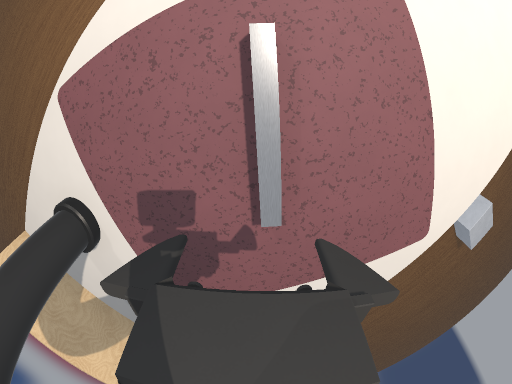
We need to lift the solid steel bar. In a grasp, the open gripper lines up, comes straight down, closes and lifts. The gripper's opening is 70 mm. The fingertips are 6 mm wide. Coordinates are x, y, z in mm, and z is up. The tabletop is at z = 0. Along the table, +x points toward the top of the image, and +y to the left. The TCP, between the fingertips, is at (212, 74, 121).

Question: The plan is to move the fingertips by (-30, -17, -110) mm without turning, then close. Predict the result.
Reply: It swings in the fingers, since they grip too far from its center of mass.
